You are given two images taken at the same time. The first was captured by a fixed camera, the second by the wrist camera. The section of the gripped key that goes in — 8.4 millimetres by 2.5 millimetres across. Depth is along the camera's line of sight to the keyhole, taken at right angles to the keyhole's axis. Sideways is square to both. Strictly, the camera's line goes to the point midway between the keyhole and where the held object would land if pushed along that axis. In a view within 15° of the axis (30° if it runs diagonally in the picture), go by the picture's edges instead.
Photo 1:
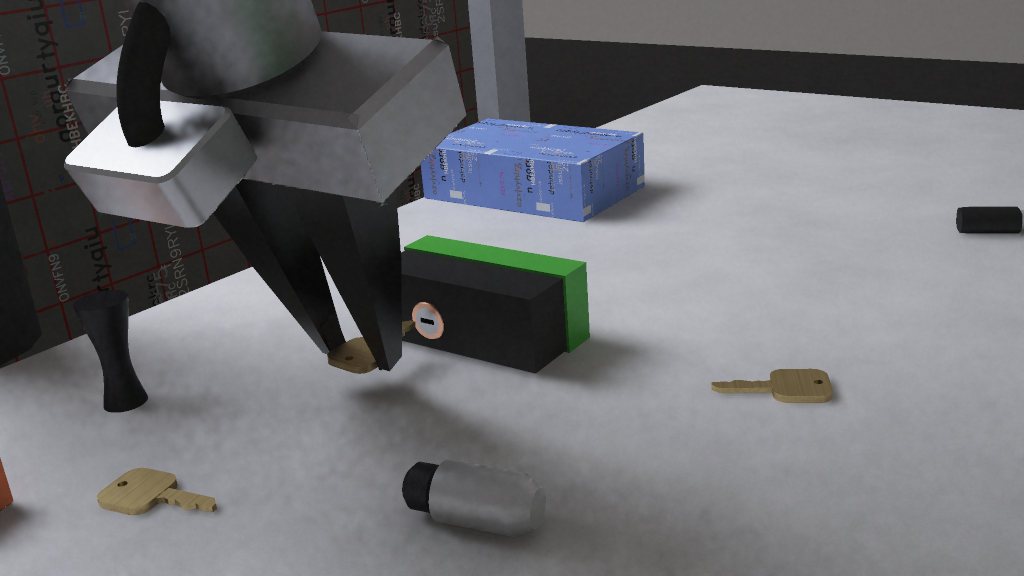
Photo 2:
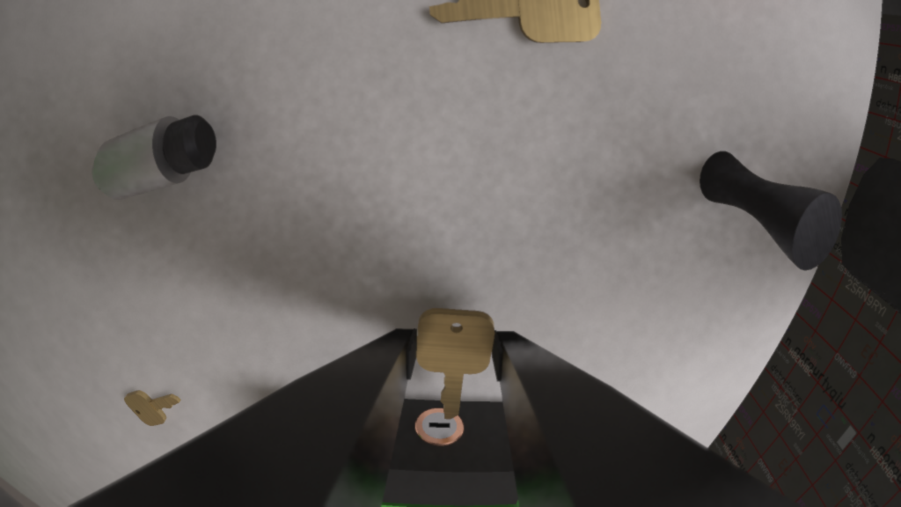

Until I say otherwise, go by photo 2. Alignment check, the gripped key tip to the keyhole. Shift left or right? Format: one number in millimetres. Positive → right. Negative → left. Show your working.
Tip at x=447, y=416, keyhole at x=439, y=425
Gap along the axis ≈ 7.3 mm
Pushed straight in, it lands at x=446, y=428
Its miss has a component of 7.0 px right
Scale that way ≈ 2.43 px/mm
Offset = 7.0 / 2.43 = 2.9 mm
Answer: -2.9

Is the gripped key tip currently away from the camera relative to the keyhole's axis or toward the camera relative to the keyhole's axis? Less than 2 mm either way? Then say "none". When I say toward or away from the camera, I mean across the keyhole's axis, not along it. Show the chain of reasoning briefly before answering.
Photo 2: tip at x=447, y=416, keyhole at x=439, y=425
Photo 1: tip at x=413, y=323, keyhole at x=427, y=321
Let g be the gap along the axis, d the offset away from photo 2's camera, and s the offset to the right in photo 2
s ≈ 2.9 mm
In photo 2 it looks 3.7 mm out along the axis: 0.63 g + 0.77 d - 0.01 s = 3.7
In photo 1 it looks -2.7 mm across the axis (down is positive): 0.79 d - 0.62 s = -2.7
Solving: g = 7.3 mm, d = -1.1 mm
Answer: none

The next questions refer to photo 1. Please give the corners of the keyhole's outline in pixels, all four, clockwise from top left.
x=420, y=317, x=433, y=320, x=434, y=325, x=420, y=322

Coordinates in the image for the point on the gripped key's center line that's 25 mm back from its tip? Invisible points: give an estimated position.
x=380, y=343

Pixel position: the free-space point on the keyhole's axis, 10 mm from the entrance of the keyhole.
x=414, y=328

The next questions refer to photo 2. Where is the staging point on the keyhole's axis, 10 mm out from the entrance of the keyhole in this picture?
x=440, y=409

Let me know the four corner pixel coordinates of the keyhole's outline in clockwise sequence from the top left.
x=429, y=422, x=449, y=423, x=449, y=428, x=429, y=427

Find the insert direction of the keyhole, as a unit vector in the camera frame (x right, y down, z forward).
[-0.07, 0.90, 0.43]

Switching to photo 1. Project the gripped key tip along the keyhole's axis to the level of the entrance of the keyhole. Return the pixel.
x=422, y=317
